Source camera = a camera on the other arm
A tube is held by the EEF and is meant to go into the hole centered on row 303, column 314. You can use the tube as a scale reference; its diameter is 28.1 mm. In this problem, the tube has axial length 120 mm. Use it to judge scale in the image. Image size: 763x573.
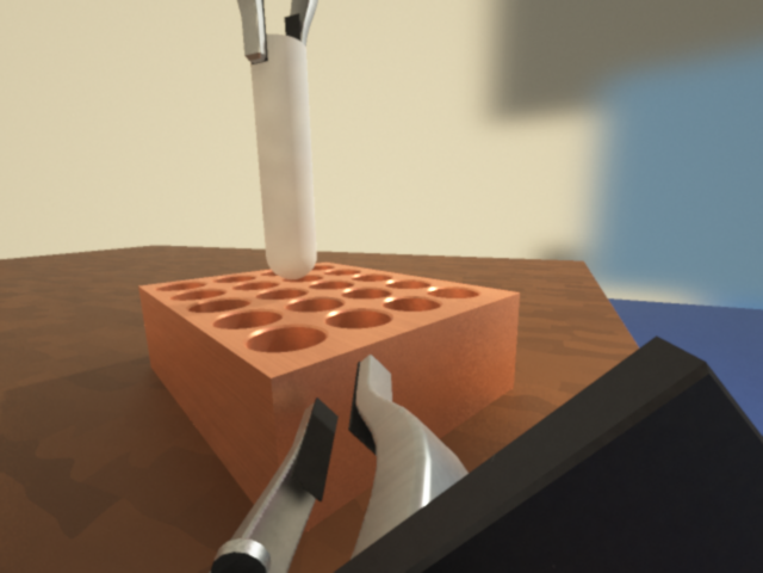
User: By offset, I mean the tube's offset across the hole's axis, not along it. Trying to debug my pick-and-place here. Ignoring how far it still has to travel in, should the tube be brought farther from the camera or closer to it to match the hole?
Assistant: Closer
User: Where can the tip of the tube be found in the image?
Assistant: (293, 278)
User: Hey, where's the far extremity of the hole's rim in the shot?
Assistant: (313, 297)
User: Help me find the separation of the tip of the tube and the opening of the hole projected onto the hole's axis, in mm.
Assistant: 11
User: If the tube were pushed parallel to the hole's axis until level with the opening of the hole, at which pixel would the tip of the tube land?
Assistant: (294, 296)
